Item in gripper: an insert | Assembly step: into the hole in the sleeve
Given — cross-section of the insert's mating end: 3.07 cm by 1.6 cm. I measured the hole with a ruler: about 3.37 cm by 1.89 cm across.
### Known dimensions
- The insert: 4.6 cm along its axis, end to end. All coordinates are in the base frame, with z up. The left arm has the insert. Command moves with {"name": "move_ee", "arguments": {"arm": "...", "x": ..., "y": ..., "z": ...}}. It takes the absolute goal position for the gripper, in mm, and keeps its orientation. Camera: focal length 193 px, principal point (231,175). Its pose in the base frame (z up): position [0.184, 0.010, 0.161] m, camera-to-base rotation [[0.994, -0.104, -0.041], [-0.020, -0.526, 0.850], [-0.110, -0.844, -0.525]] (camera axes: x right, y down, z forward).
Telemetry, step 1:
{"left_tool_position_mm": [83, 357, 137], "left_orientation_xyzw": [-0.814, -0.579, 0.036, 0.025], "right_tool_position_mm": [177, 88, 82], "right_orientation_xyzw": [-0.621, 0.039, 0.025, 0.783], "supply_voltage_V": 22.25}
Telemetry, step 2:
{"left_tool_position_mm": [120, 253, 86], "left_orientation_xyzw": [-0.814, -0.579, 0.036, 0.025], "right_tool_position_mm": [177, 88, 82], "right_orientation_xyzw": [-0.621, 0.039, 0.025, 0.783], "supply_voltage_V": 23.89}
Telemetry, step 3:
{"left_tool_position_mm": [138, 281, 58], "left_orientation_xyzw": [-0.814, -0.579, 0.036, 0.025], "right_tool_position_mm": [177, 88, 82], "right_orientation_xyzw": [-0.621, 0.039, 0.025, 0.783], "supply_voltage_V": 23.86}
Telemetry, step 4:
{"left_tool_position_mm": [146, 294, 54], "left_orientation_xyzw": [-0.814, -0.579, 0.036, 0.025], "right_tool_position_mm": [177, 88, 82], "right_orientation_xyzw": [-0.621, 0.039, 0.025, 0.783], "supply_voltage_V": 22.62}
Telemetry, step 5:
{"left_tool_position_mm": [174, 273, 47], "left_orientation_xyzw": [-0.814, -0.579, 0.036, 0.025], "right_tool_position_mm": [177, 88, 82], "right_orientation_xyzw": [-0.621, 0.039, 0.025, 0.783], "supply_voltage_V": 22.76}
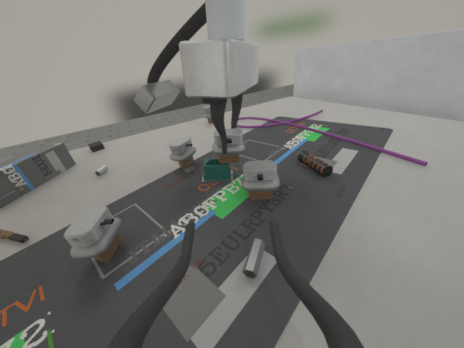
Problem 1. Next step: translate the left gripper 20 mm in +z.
{"name": "move_ee", "arguments": {"arm": "left", "x": 174, "y": 273, "z": 67}}
